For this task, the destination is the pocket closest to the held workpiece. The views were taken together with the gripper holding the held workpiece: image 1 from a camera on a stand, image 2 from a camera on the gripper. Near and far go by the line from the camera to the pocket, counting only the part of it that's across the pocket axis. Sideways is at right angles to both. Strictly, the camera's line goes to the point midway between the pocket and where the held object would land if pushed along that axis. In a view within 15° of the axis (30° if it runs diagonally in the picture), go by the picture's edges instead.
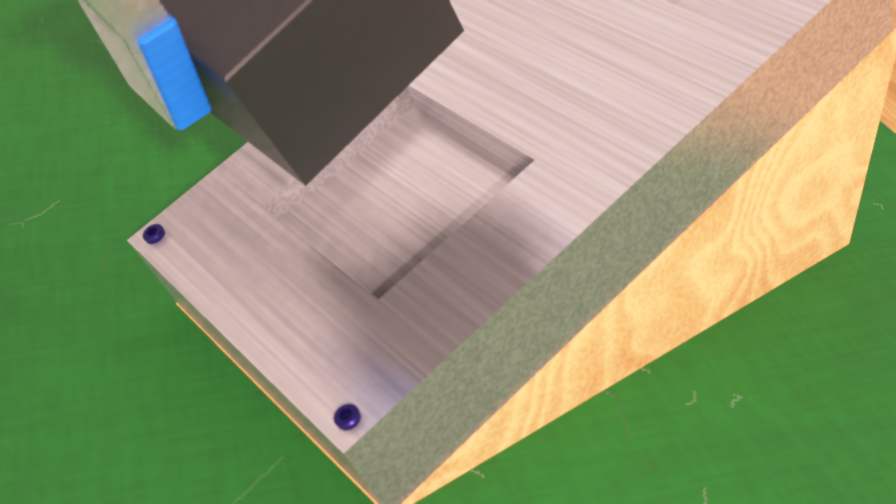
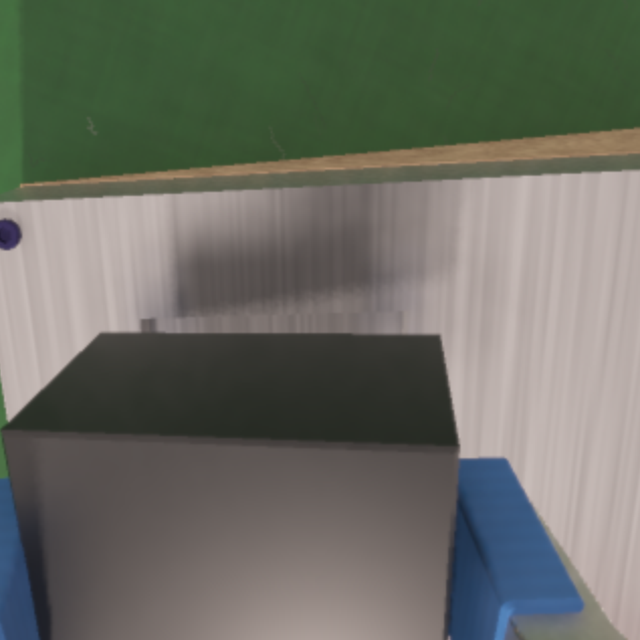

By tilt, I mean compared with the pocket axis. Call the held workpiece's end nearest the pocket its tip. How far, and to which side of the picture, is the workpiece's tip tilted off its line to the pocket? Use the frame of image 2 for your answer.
6° to the right
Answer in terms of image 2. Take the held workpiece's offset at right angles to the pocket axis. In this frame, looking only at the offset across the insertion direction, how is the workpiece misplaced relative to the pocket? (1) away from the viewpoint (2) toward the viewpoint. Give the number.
2
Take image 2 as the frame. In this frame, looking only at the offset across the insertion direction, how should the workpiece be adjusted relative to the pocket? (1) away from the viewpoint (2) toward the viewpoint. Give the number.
1
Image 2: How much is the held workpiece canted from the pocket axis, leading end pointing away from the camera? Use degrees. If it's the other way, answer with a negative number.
-2
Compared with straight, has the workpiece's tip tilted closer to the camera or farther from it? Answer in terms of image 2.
Closer to the camera.
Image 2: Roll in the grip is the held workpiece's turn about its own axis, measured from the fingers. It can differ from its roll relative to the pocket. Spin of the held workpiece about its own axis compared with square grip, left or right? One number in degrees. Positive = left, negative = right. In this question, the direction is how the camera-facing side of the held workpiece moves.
0
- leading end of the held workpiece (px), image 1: (322, 66)
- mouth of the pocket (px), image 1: (393, 183)
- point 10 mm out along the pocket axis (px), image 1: (378, 153)
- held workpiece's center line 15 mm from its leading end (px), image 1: (290, 18)
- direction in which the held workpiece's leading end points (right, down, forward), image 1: [0.35, 0.53, 0.77]
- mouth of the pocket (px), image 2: (274, 437)
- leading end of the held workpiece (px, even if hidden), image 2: (268, 481)
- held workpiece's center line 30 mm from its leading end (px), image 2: (231, 612)
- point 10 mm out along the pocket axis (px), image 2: (273, 460)
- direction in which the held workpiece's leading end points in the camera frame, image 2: [0.22, -0.39, 0.90]
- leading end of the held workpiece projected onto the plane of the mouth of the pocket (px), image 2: (275, 399)
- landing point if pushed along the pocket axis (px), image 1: (374, 168)
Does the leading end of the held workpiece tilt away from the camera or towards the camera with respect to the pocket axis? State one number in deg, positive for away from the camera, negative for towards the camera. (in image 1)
4
